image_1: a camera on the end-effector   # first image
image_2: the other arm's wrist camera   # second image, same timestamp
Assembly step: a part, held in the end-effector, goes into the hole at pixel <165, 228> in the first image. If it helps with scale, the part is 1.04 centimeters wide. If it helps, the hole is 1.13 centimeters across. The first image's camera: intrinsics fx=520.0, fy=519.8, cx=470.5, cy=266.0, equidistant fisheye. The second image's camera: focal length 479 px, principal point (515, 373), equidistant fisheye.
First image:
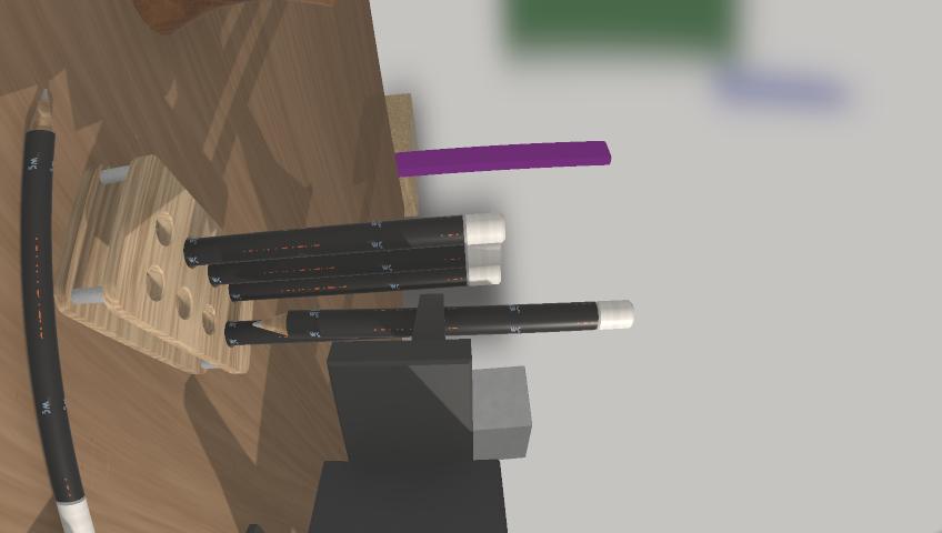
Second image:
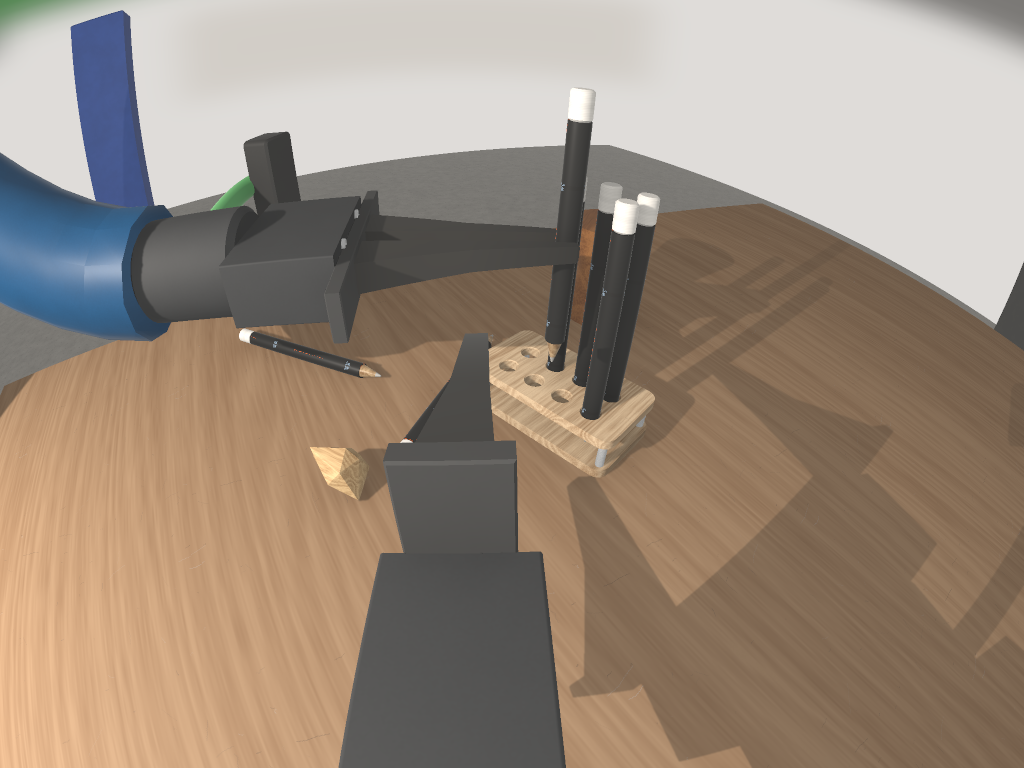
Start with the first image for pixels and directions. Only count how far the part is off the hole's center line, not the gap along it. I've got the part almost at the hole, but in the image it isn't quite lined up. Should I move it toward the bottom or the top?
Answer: top
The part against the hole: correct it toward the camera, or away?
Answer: toward the camera
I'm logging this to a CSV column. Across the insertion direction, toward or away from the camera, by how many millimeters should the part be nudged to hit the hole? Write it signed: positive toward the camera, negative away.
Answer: 21.3
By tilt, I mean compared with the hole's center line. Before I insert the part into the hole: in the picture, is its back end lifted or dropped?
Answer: Dropped
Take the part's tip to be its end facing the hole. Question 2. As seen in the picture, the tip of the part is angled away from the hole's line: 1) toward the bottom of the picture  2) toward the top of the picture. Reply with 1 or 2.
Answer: 2
